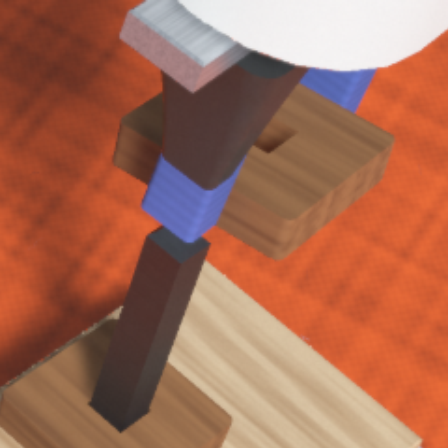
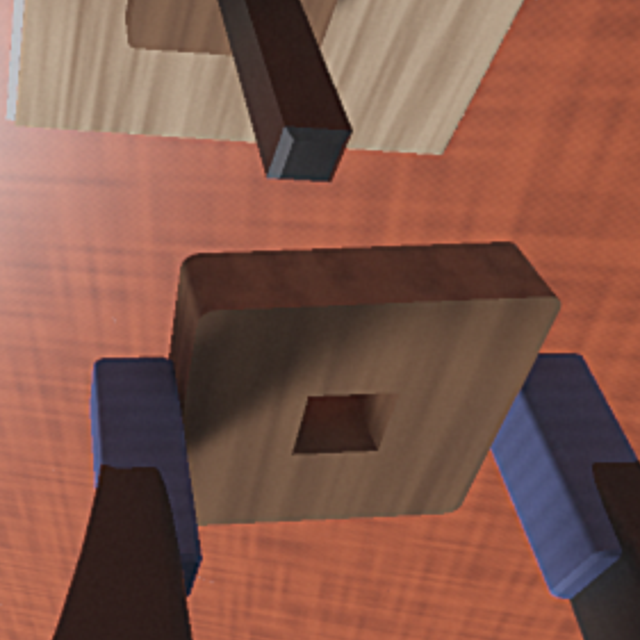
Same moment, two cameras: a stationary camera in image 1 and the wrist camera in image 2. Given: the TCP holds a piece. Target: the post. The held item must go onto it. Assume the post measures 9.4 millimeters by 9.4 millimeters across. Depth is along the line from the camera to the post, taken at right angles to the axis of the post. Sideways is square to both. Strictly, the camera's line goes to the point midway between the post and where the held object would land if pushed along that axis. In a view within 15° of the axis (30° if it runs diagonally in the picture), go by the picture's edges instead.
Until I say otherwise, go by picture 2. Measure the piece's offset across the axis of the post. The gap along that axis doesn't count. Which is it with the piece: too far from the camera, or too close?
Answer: Too far from the camera, 8.0 mm.
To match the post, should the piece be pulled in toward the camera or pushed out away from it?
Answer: Pulled in
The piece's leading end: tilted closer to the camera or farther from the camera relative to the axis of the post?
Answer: Farther
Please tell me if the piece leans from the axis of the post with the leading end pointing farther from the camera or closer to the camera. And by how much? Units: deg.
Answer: Farther, 4.5°
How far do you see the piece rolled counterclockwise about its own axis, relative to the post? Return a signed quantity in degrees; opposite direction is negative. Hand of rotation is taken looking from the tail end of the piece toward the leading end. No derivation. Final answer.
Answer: 4.6
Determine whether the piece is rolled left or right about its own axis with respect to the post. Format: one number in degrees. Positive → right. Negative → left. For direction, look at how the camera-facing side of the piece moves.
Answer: -4.6
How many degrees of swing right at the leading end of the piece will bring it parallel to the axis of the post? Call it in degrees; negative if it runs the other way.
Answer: 6.0
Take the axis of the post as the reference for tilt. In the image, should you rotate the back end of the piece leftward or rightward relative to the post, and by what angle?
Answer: Leftward, 6.0°
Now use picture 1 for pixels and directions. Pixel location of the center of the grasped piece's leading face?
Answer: (249, 170)
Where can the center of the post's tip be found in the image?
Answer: (180, 234)
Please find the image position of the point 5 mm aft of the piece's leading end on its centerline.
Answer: (255, 148)
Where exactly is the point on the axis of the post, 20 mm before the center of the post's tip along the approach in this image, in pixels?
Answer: (206, 162)
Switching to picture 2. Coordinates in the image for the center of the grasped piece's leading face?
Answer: (318, 364)
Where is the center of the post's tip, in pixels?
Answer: (310, 161)
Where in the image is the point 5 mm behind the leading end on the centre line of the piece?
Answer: (331, 395)
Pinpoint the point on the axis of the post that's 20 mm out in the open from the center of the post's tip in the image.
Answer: (346, 267)
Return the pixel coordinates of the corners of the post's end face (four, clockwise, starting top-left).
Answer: (293, 140), (343, 143), (327, 181), (279, 178)
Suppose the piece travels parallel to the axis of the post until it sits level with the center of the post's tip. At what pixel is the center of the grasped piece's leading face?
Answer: (277, 213)
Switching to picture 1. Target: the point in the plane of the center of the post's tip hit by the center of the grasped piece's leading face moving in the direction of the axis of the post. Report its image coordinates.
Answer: (211, 269)
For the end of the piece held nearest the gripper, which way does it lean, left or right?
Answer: left
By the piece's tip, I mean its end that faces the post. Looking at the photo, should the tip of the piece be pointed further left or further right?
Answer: It should be pointed further left.
